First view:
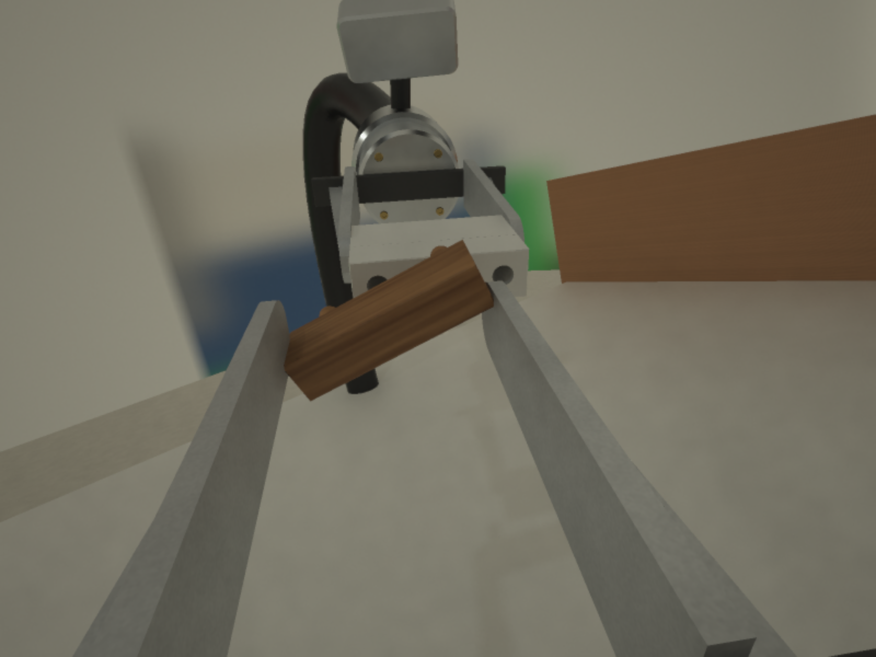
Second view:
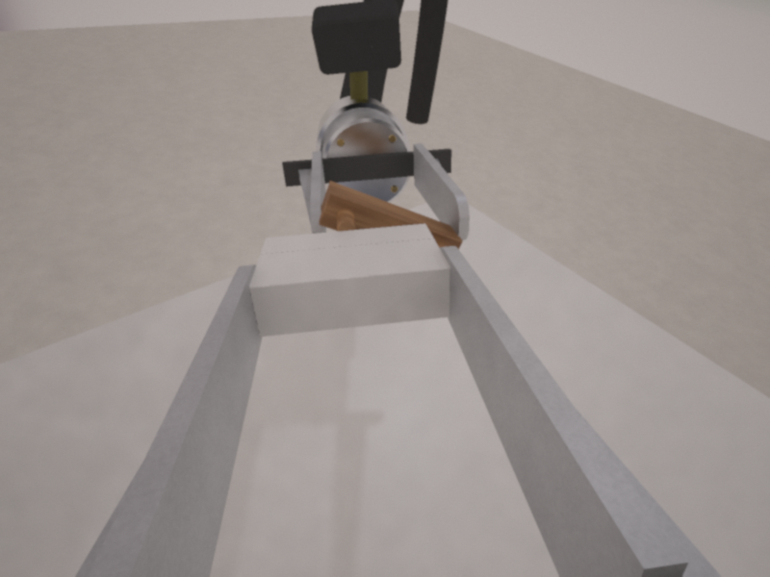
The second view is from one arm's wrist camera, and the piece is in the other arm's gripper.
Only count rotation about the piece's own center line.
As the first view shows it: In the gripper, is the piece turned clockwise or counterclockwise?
Counterclockwise
